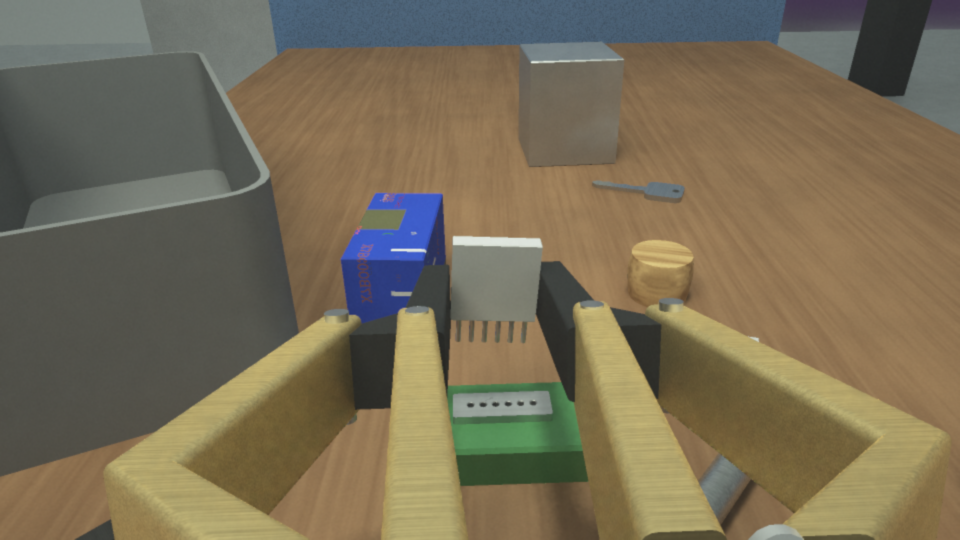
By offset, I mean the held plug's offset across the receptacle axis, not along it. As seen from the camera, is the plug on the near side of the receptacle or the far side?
far

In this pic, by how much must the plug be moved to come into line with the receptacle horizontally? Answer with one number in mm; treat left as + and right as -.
-3.0 mm

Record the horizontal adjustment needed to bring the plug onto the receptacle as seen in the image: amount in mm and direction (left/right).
3.0 mm right

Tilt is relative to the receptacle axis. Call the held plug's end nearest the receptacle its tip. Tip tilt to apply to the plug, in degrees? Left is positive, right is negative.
-4°

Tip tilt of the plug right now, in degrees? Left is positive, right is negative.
+4°

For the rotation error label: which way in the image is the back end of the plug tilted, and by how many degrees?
Right, 4°
